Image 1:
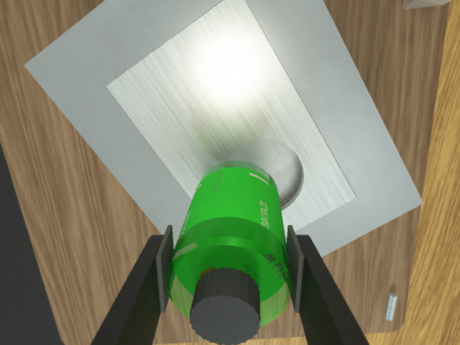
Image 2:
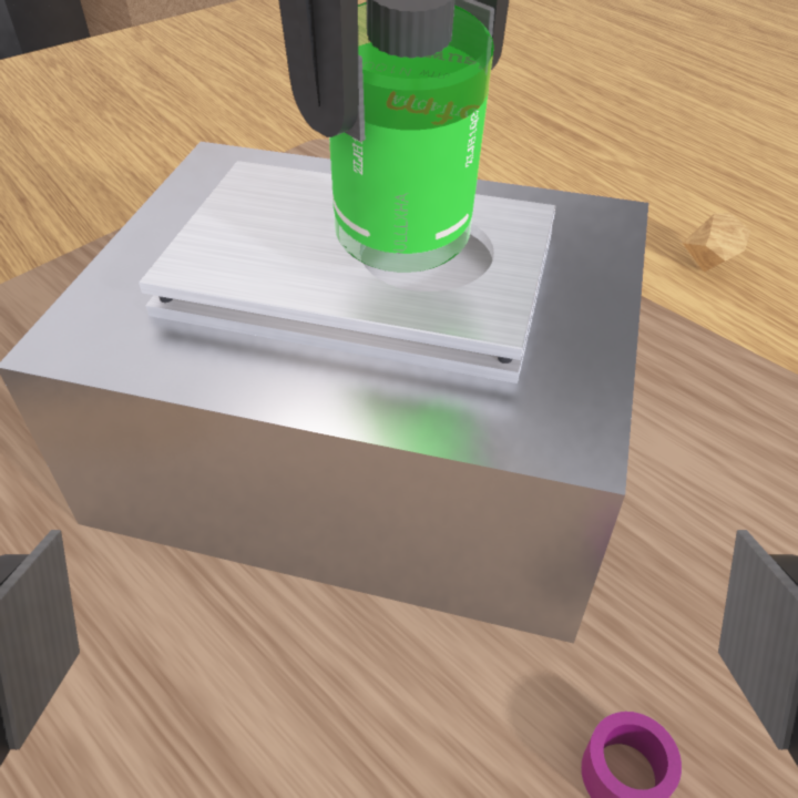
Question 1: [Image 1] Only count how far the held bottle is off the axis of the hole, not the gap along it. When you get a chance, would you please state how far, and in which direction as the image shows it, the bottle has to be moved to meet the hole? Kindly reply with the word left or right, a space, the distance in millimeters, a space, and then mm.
right 16 mm

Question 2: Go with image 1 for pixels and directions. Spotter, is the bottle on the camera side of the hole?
No

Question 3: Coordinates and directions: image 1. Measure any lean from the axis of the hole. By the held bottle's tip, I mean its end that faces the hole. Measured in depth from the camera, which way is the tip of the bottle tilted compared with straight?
Toward the camera

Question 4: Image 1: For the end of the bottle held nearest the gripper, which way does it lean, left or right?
left
